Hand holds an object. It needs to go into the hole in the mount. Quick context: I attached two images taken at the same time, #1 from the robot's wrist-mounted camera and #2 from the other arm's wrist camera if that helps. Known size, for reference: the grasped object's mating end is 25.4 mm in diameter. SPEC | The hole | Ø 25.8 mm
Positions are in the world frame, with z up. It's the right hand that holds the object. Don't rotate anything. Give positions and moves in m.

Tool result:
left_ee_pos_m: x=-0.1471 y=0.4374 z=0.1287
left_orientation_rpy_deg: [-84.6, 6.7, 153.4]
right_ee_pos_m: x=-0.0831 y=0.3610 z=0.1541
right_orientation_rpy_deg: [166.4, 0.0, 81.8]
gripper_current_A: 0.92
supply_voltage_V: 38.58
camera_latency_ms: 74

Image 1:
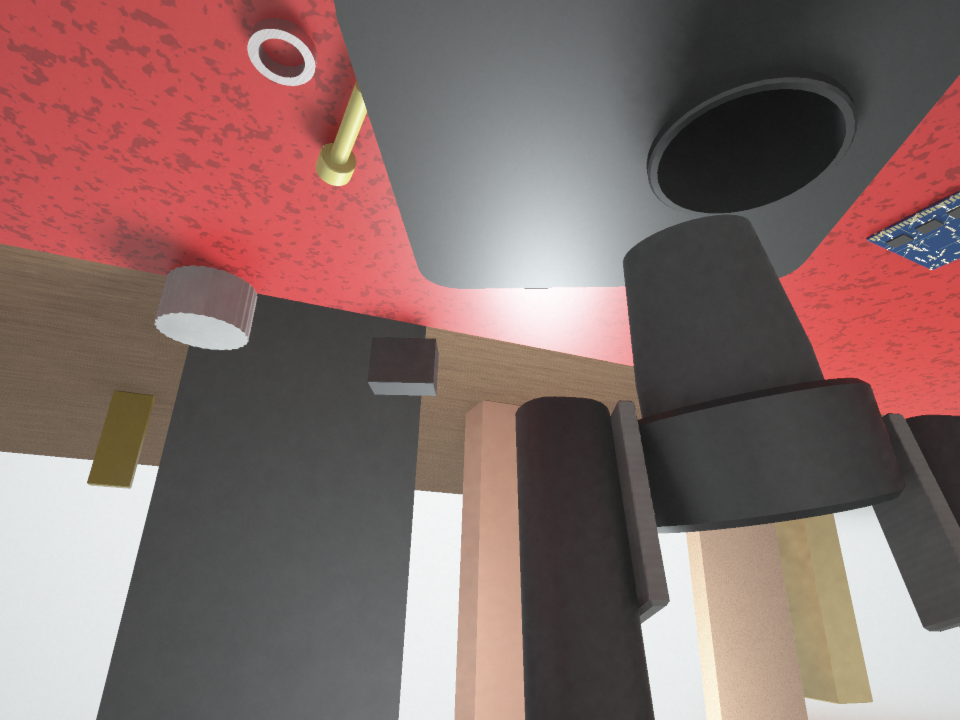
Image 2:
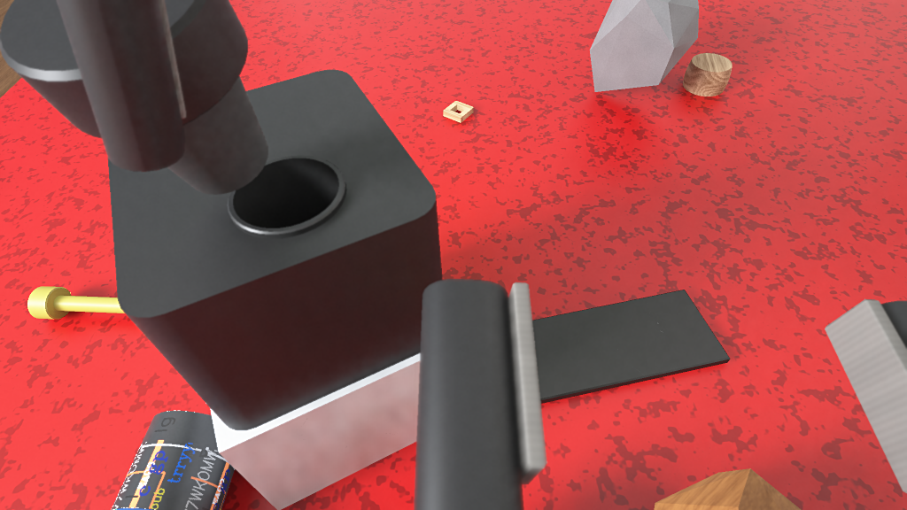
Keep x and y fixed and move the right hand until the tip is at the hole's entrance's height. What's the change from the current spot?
x=0.0000 y=0.0000 z=-0.0085
